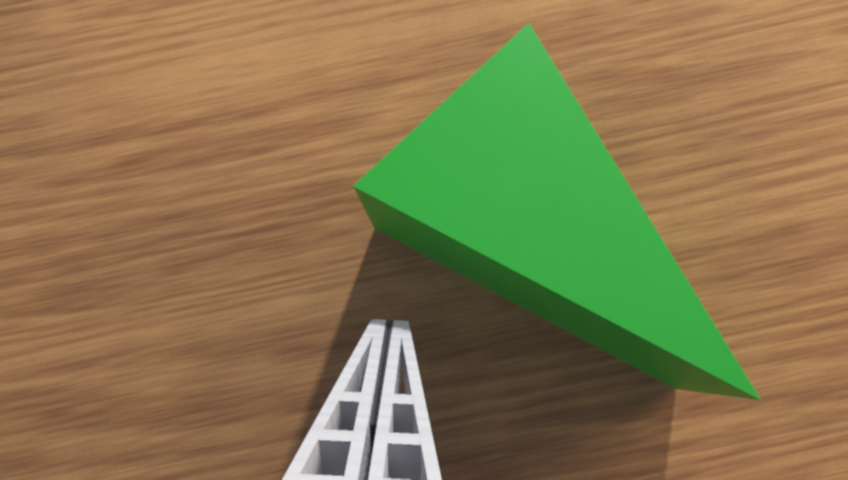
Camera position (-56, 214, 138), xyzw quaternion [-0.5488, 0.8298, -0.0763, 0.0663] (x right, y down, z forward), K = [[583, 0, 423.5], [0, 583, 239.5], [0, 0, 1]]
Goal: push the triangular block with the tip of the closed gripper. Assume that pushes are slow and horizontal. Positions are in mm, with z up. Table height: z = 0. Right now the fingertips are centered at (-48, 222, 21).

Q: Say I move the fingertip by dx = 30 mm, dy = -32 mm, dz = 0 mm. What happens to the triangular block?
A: It slides, and turns clockwise by about 40° (seen from above).
